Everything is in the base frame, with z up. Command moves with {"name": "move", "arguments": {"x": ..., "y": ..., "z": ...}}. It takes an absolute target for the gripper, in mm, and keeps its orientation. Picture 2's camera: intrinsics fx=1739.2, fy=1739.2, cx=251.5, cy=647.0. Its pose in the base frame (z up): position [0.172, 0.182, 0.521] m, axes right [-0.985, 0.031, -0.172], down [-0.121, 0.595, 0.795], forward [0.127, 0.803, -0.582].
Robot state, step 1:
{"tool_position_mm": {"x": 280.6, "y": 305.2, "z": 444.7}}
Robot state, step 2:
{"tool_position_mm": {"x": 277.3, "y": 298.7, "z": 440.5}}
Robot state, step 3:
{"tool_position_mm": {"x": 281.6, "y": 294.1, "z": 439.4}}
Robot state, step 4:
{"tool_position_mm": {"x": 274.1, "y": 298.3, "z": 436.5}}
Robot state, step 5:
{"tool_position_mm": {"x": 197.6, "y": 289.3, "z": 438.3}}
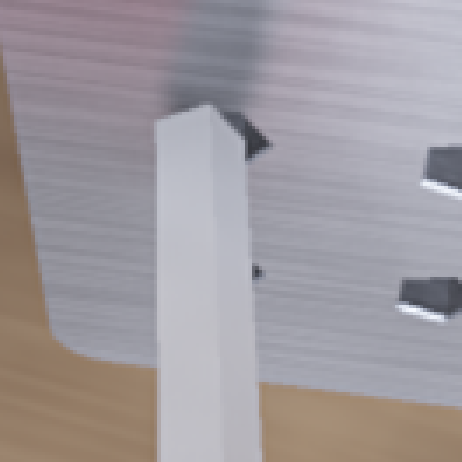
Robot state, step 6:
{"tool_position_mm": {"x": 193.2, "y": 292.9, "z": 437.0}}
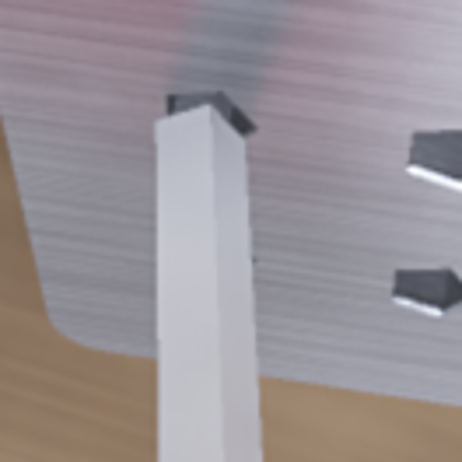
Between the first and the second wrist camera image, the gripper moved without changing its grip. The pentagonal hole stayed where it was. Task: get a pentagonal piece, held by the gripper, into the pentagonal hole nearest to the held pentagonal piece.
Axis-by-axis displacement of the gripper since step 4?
{"x": -80.9, "y": -5.4, "z": 0.5}
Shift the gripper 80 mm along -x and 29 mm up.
{"name": "move", "arguments": {"x": 113.2, "y": 292.9, "z": 466.0}}
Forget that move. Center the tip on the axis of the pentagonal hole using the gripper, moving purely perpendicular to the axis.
{"name": "move", "arguments": {"x": 192.4, "y": 291.9, "z": 437.3}}
